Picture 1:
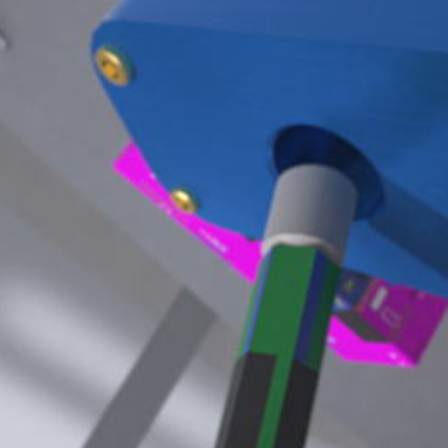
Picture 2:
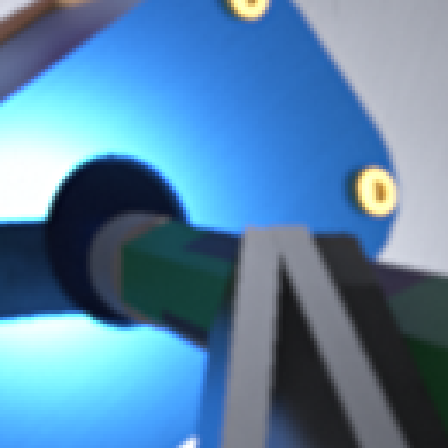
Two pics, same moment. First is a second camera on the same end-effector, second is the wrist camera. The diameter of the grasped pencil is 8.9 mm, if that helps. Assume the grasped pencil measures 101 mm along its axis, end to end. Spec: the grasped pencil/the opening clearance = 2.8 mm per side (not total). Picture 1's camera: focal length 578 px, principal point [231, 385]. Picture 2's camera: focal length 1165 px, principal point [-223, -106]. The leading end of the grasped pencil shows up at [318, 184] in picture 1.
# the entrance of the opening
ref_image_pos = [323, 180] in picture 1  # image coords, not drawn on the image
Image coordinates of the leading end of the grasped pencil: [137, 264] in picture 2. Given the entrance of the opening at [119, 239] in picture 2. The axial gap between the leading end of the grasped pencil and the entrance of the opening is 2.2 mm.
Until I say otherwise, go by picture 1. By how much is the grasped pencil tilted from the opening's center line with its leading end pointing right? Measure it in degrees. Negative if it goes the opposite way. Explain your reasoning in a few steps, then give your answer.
Leading end at [318, 184]
20 mm back along its center line: [280, 351]
If it were straight, that would be at [222, 327]
The difference has a component of 61.3 px right
At about 9.76 px/mm, that's 61.3 / 9.76 = 6.3 mm
Its tail end leans asin(6.3 / 20) = 18° that way, so its leading end points left
Answer: -18
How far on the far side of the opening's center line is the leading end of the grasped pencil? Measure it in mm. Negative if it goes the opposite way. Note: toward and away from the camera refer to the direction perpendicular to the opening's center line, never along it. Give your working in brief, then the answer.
Picture 1: leading end at [318, 184], opening at [323, 180]
Picture 2: leading end at [137, 264], opening at [119, 239]
Let g be the gap along the axis, d the offset away from picture 1's camera, and s the offset to the right in picture 1
s ≈ -0.2 mm
In picture 1 it looks 0.6 mm out along the axis: 0.82 g + 0.57 d = 0.6
In picture 2 it looks 2.1 mm across the axis (down is positive): -1.0 d + 0.04 s = 2.1
Solving: g = 2.2 mm, d = -2.1 mm
Answer: -2.1
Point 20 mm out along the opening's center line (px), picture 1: [231, 317]
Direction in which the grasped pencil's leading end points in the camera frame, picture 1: [0.23, -0.94, 0.25]
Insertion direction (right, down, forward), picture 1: [0.53, -0.82, 0.24]
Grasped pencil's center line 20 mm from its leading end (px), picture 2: [208, 290]
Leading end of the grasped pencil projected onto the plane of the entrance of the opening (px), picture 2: [123, 263]
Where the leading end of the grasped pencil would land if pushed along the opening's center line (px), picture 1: [328, 169]
